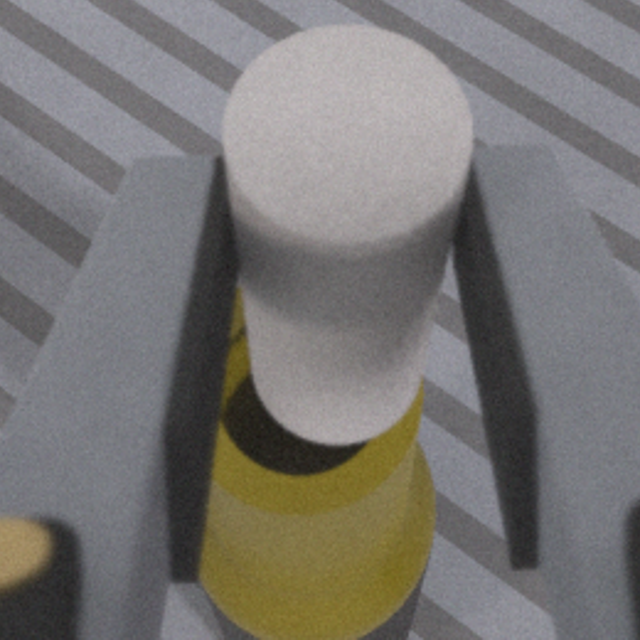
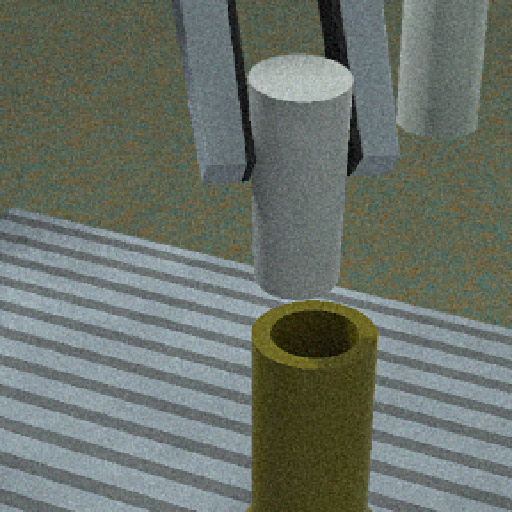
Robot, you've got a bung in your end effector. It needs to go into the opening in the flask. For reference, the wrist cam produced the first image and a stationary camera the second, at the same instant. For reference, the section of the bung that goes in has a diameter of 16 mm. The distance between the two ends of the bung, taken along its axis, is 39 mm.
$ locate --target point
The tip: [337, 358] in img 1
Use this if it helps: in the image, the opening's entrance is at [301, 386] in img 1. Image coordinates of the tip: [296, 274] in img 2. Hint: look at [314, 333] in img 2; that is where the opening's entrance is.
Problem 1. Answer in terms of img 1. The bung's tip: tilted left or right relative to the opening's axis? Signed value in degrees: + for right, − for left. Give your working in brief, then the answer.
Tip at [337, 358]
30 mm back along its center line: [345, 194]
If it were straight, that would be at [337, 231]
The difference has a component of 9.8 px right
At about 13.94 px/mm, that's 9.8 / 13.94 = 0.7 mm
Its tail end leans asin(0.7 / 30) = 1° that way, so its tip points left
=> -1
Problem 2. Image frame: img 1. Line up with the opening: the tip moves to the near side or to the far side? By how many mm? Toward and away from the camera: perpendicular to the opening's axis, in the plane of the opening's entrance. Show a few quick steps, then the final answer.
Img 1: tip at [337, 358], opening at [301, 386]
Img 2: tip at [296, 274], opening at [314, 333]
Let g be the gap along the axis, d the offset away from img 1's camera, and s the offset to the right in img 1
s ≈ 3.4 mm
In img 1 it looks 2.0 mm out along the axis: 0.27 g + 0.96 d - 0.04 s = 2.0
In img 2 it looks 10.4 mm out along the axis: 0.84 g - 0.52 d - 0.14 s = 10.4
Solving: g = 12.2 mm, d = -1.2 mm
=> 1.2 mm to the far side
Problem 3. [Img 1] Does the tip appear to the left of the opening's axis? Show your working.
Tip at [337, 358], opening at [301, 386]
Gap along the axis ≈ 12.2 mm
Pushed straight in, it lands at [337, 397]
Its miss has a component of 35.7 px right
Scale that way ≈ 10.55 px/mm
Offset = 35.7 / 10.55 = 3.4 mm
=> No
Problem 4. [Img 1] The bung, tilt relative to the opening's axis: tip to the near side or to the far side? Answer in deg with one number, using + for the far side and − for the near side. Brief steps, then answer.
If it were straight, the bung would be seen about 17° from end-on
It's seen about 22° from end-on
Its tail end leans 22 - 17 = 5° to the far side, so its tip points to the near side
=> -5
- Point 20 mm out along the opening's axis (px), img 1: [296, 318]
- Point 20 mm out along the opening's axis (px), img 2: [317, 238]
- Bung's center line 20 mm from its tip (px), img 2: [298, 179]
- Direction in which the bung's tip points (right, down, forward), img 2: [-0.07, 0.82, 0.57]
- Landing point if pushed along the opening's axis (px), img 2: [295, 332]
